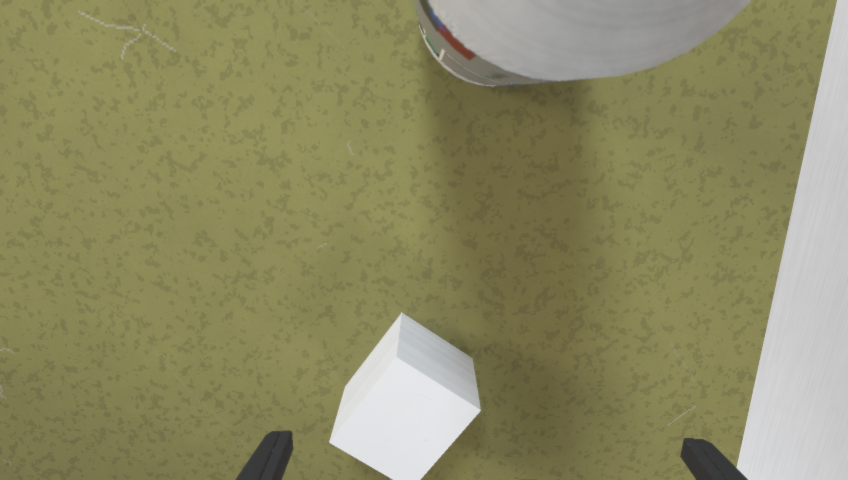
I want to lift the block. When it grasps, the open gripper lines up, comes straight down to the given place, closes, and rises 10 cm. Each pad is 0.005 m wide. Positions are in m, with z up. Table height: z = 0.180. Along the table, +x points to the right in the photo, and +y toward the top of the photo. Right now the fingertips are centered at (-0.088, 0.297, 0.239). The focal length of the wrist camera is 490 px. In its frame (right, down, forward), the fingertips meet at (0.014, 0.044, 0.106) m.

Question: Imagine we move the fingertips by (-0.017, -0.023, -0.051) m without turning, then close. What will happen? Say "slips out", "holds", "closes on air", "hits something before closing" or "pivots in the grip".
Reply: holds

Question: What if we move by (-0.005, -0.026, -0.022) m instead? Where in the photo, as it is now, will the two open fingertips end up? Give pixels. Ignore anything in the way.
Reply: (304, 463) and (609, 469)

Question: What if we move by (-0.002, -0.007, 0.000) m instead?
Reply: (287, 465) and (667, 473)

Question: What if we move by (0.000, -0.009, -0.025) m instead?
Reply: (320, 403) and (630, 409)

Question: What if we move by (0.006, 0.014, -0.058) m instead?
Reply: (356, 280) and (617, 284)

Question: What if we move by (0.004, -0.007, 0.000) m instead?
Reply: (315, 465) and (695, 472)

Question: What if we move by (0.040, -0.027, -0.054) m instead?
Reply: (461, 397) and (710, 401)

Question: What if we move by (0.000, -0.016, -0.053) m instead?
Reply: (339, 370) and (594, 374)
